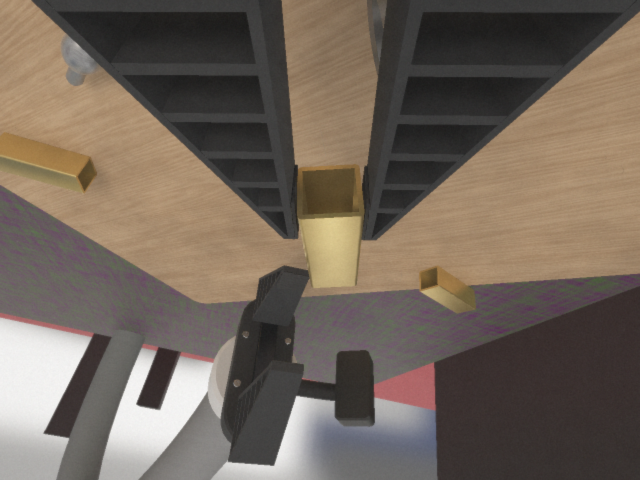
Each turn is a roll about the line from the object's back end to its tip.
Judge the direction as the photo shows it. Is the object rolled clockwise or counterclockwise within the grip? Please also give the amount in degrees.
3° counterclockwise
